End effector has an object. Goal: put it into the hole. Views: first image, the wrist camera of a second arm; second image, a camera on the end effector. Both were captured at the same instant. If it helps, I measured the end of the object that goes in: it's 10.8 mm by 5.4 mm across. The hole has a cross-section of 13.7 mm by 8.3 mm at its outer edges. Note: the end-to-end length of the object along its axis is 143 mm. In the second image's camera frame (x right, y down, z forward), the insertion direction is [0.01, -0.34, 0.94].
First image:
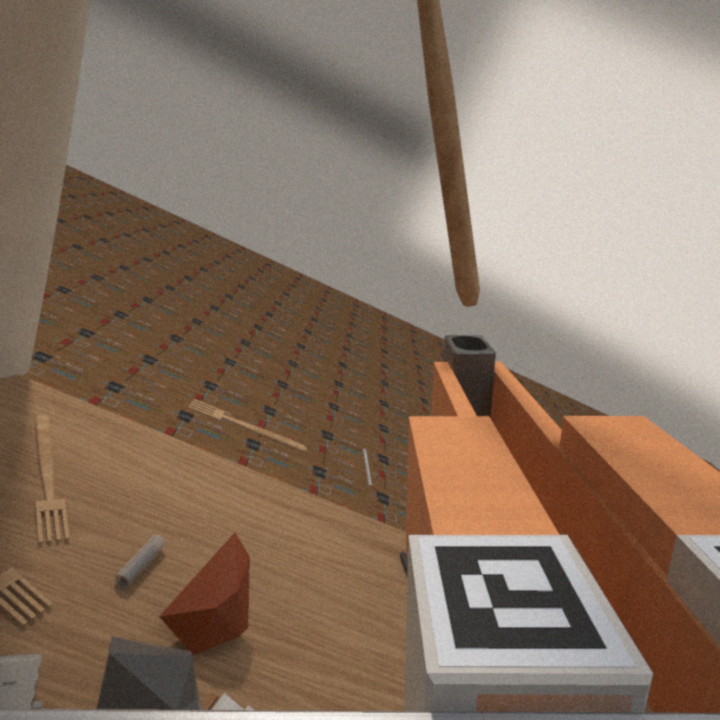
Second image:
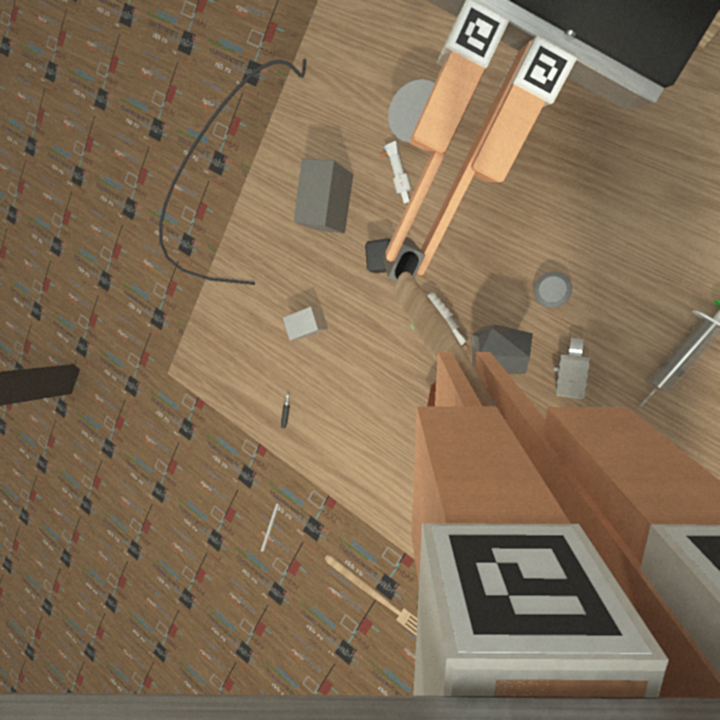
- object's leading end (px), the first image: [469, 304]
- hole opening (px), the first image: [469, 342]
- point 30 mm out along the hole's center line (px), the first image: [477, 225]
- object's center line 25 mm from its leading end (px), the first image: [456, 209]
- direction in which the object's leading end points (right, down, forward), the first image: [0.19, 0.95, 0.26]
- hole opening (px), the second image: [406, 266]
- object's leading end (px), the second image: [400, 281]
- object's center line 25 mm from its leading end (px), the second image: [414, 302]
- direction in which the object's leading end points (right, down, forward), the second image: [-0.13, -0.46, 0.88]
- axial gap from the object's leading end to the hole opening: 9 mm
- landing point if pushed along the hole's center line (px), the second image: [399, 277]
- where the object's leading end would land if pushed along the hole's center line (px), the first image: [467, 336]
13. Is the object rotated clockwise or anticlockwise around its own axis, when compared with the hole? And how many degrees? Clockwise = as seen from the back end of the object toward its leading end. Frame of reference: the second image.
0 deg
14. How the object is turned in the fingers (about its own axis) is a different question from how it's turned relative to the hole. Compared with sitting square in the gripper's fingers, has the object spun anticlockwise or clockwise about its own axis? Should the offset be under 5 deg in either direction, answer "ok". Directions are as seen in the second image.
clockwise
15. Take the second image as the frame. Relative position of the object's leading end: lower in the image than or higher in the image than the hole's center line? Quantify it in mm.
5 mm lower
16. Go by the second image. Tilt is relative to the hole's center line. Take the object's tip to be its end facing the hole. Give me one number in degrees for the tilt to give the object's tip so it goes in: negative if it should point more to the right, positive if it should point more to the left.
-8°
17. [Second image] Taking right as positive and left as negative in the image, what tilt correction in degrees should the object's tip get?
8°
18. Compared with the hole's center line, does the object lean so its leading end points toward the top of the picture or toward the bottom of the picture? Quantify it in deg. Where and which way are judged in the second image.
8 deg up
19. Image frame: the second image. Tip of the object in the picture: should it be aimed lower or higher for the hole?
lower
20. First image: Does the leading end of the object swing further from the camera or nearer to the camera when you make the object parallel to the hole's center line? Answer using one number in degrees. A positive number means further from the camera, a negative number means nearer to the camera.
1
